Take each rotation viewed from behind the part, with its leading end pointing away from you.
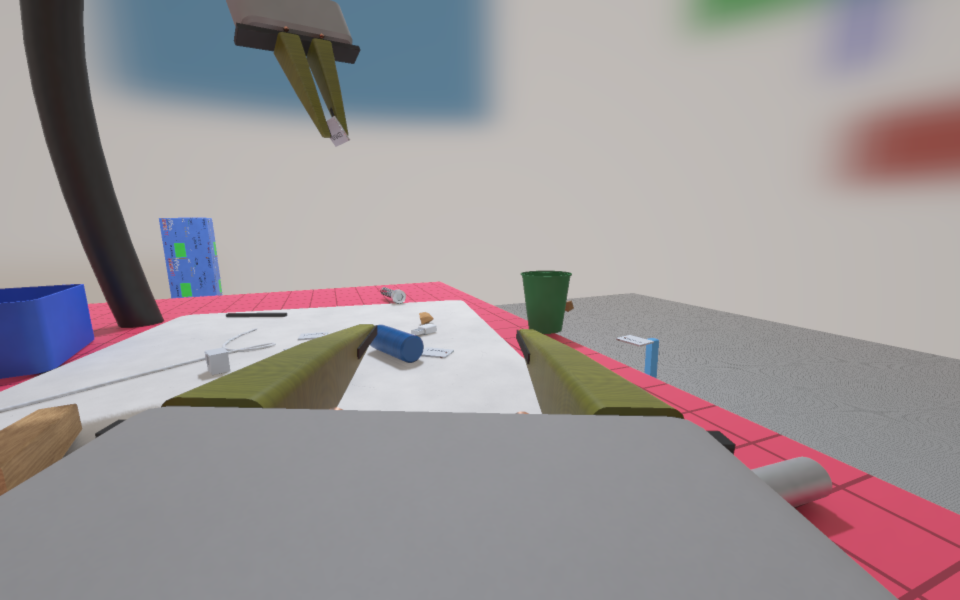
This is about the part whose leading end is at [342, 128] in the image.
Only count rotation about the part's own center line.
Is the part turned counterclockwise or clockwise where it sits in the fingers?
clockwise

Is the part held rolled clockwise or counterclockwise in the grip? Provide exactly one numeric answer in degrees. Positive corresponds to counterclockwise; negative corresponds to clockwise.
-28
